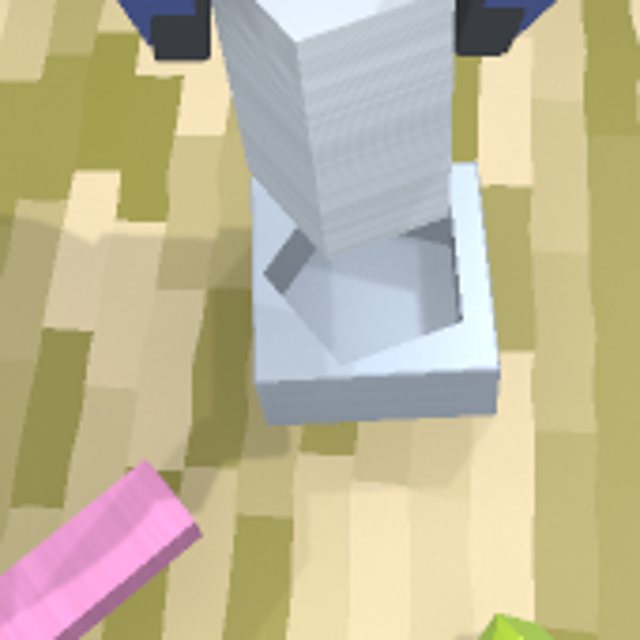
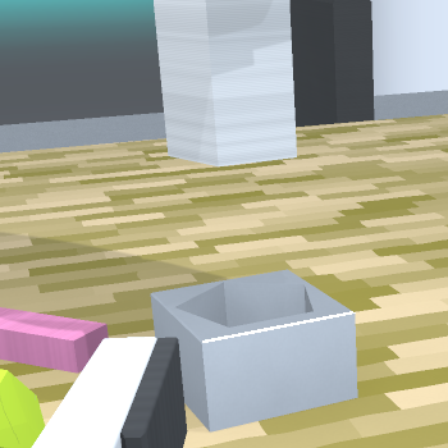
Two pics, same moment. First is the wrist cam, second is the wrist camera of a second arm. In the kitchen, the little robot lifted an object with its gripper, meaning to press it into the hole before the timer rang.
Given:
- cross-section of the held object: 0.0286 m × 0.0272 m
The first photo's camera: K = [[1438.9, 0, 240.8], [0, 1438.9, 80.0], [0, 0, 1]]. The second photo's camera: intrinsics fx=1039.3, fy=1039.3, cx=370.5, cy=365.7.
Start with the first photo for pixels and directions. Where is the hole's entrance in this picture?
[369, 267]
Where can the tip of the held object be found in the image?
[356, 164]
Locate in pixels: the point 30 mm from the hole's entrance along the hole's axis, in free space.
[361, 178]
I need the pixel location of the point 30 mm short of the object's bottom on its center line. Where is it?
[345, 45]
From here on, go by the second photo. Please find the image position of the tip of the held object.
[237, 152]
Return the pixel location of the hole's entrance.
[249, 301]
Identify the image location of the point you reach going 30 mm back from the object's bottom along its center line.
[227, 7]
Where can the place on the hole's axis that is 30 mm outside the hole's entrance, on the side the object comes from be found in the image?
[239, 172]
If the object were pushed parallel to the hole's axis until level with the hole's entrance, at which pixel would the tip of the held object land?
[248, 301]
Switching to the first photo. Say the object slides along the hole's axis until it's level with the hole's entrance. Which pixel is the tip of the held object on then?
[366, 267]
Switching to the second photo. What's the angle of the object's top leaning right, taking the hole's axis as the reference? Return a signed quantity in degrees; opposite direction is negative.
0
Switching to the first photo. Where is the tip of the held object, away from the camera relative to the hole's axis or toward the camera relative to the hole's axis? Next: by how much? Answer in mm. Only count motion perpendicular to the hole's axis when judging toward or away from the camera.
0 mm
